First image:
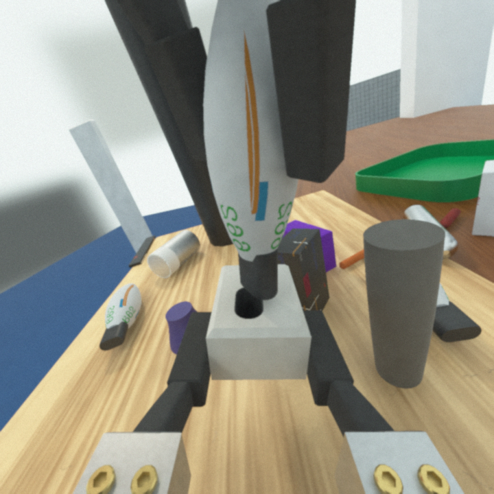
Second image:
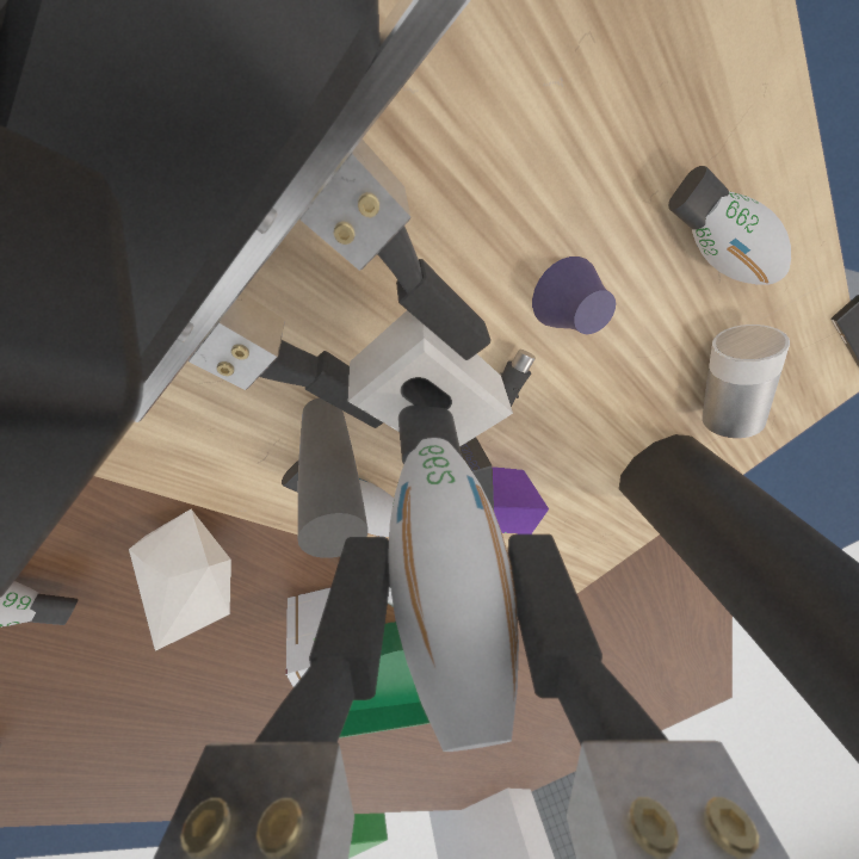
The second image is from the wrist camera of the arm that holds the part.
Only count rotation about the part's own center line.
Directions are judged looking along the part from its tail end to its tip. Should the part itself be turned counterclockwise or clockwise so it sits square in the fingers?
counterclockwise
